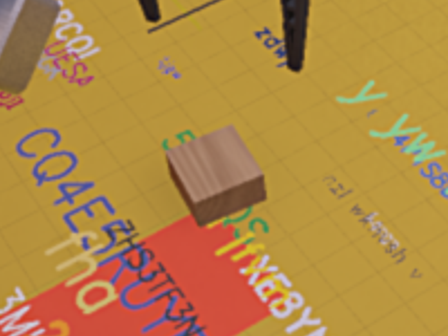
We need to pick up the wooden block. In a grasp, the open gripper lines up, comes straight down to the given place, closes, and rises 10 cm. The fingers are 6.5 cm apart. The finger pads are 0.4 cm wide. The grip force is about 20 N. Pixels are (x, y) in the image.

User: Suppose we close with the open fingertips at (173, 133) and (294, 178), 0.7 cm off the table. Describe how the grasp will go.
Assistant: It slips out as the fingers close.
